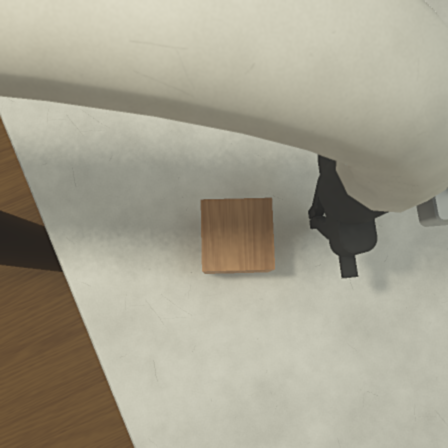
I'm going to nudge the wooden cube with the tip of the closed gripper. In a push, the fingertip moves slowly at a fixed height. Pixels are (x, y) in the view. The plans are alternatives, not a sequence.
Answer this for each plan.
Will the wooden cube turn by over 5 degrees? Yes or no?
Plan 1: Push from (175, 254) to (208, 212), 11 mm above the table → Yes
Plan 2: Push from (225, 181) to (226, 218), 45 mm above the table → Yes
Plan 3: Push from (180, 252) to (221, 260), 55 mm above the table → Yes
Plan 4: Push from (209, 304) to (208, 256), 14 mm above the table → Yes
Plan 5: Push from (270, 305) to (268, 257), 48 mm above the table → Yes
